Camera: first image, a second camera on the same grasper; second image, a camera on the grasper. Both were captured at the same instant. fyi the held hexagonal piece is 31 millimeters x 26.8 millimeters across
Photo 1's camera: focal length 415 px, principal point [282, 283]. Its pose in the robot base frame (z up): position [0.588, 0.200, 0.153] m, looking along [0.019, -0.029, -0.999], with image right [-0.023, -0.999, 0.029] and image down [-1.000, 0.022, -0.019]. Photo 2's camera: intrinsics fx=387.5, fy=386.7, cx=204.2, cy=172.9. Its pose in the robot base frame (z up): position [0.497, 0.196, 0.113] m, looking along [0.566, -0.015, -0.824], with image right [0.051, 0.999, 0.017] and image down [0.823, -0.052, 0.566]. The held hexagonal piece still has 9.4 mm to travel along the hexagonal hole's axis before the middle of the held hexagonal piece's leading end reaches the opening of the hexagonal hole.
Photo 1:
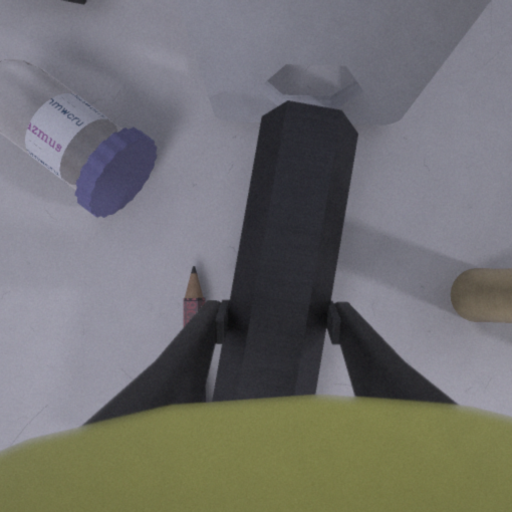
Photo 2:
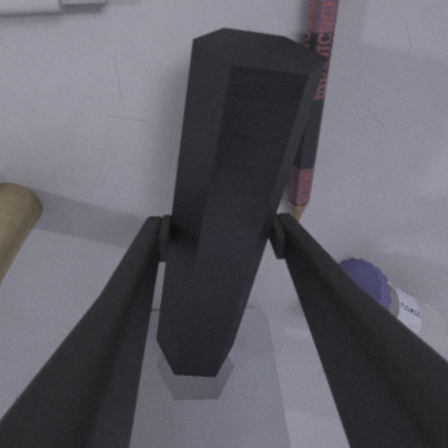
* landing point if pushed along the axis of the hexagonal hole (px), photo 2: [195, 355]
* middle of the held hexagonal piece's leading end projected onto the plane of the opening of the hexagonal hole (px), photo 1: [310, 95]
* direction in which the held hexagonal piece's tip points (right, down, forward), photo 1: [0.17, -0.99, 0.04]
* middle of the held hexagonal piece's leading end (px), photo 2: [195, 342]
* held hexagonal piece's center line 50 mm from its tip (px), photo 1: [283, 281]
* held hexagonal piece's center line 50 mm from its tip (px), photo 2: [214, 256]
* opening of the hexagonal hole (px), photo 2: [196, 363]
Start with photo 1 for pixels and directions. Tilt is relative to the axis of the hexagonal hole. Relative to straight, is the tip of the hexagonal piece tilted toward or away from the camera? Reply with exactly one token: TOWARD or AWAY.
AWAY
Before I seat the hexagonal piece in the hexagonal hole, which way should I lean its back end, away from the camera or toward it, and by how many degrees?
Away from the camera, by 2 degrees.
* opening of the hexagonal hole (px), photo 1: [310, 90]
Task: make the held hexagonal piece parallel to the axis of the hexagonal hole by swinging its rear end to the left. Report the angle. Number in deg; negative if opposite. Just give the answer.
-9
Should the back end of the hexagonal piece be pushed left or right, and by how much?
Right, 9°
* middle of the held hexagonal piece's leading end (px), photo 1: [310, 124]
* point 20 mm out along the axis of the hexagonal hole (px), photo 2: [194, 334]
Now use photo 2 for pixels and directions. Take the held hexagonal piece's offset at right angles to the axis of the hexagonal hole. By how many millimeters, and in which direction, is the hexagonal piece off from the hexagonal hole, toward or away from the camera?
3.2 mm away from the camera
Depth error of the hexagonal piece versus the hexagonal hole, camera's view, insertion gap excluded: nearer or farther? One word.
farther
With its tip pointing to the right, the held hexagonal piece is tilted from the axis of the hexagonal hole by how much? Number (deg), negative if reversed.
-9
